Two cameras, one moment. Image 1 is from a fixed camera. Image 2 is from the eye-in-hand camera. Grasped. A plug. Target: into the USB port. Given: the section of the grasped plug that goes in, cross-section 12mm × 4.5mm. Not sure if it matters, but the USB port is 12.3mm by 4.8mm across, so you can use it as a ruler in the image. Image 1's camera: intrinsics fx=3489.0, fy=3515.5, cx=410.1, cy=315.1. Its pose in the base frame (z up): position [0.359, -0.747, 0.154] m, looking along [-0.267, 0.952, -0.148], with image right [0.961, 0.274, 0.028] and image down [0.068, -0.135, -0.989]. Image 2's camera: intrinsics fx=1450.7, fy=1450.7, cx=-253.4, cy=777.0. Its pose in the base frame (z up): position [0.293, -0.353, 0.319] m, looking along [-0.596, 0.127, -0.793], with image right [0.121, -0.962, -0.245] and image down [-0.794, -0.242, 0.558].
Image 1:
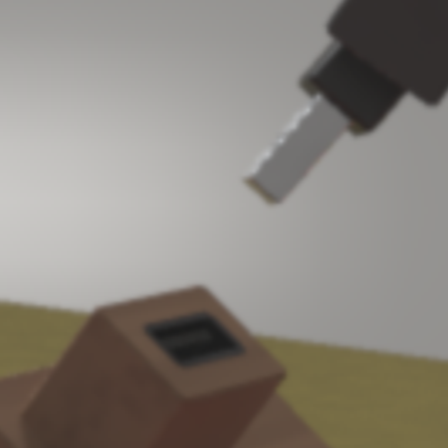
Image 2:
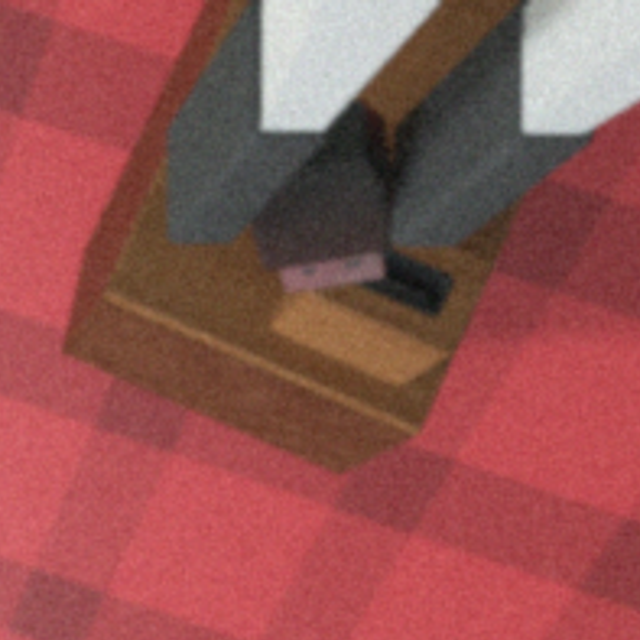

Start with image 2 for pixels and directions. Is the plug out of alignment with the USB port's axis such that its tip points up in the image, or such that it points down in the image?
down
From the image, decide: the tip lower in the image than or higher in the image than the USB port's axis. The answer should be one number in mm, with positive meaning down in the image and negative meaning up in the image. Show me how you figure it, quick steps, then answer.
Tip at [334, 269], USB port at [401, 278]
Gap along the axis ≈ 12.0 mm
Pushed straight in, it lands at [299, 299]
Its miss has a component of 20.9 px down in the image
Scale that way ≈ 7.11 px/mm
Offset = 20.9 / 7.11 = 2.9 mm
Final answer: 2.9
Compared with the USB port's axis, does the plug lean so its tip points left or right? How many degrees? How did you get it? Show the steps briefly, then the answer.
Tip at [334, 269]
30 mm back along its center line: [312, 158]
If it were straight, that would be at [443, 175]
The difference has a component of 117.9 px left
At about 8.86 px/mm, that's 117.9 / 8.86 = 13.3 mm
Its rear end leans asin(13.3 / 30) = 26° that way, so its tip points right
Final answer: right, 26°
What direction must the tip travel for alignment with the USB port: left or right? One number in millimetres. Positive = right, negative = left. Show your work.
Tip at [334, 269], USB port at [401, 278]
Gap along the axis ≈ 12.0 mm
Pushed straight in, it lands at [299, 299]
Its miss has a component of 101.6 px left
Scale that way ≈ 7.1 px/mm
Offset = 101.6 / 7.1 = 14.3 mm
Final answer: 14.3
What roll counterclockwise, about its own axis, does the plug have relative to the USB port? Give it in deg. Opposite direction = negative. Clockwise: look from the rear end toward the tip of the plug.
23
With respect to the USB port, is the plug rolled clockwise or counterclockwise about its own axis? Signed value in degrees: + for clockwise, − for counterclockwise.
-23
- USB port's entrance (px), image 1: [194, 339]
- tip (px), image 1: [259, 192]
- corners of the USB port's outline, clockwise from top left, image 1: [149, 331], [209, 317], [239, 347], [179, 362]
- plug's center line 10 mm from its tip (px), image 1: [320, 123]
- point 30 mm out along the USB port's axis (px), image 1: [350, 127]
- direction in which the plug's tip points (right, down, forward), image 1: [-0.66, 0.75, -0.06]
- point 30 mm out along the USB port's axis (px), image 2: [514, 192]
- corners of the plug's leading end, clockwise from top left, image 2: [286, 261], [383, 245], [384, 278], [286, 293]
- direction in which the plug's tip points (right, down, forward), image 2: [0.44, 0.11, 0.89]
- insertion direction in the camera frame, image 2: [0.00, 0.00, 1.00]
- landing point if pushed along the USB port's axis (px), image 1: [200, 273]
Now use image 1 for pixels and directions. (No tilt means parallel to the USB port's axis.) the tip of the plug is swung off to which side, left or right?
left
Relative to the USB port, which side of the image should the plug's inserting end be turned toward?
Right
